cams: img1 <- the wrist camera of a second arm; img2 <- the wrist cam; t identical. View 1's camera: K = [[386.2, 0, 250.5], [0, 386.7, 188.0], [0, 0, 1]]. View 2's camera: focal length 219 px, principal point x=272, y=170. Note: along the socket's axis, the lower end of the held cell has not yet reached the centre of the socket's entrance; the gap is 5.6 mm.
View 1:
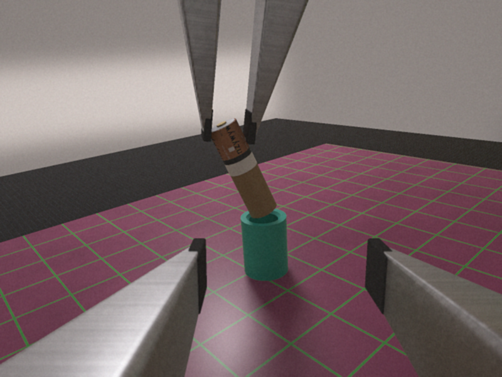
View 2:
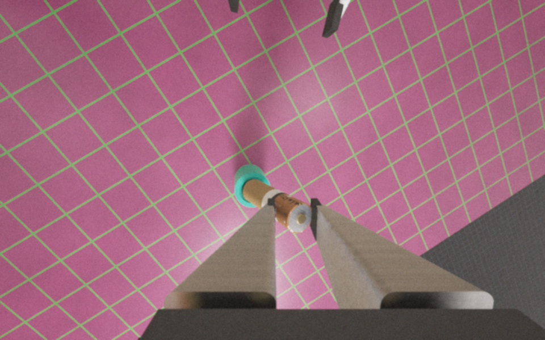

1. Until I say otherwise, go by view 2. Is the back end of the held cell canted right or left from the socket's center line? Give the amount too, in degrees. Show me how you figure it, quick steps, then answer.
Leading end at x=253, y=190
50 mm back along its center line: x=283, y=208
If it were straight, that would be at x=259, y=210
The difference has a component of 24.5 px right
At about 1.4 px/mm, that's 24.5 / 1.4 = 17.5 mm
Its back end leans asin(17.5 / 50) = 20° that way, so its leading end points left
Final answer: 20° right

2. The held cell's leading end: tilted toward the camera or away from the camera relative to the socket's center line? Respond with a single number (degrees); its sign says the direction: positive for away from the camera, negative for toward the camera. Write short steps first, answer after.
Leading end at x=253, y=190
50 mm back along its center line: x=283, y=208
If it were straight, that would be at x=259, y=210
The difference has a component of 6.6 px away from the camera
At about 1.3 px/mm, that's 6.6 / 1.3 = 5.1 mm
Its back end leans asin(5.1 / 50) = 6° that way, so its leading end points toward the camera
Final answer: -6
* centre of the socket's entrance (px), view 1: x=263, y=216
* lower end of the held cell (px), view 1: x=263, y=210
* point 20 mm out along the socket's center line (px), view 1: x=262, y=191
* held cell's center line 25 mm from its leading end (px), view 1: x=249, y=181
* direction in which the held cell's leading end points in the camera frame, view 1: [0.41, 0.84, 0.35]
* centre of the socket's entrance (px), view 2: x=253, y=190
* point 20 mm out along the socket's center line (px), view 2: x=254, y=197
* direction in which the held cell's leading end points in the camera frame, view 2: [-0.51, -0.18, 0.84]
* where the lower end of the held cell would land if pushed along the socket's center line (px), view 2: x=252, y=188
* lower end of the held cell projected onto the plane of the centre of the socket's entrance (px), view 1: x=264, y=217

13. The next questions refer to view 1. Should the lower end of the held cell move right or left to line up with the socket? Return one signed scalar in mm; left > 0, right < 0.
0.5

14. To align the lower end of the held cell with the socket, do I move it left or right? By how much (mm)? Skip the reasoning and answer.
0.5 mm left
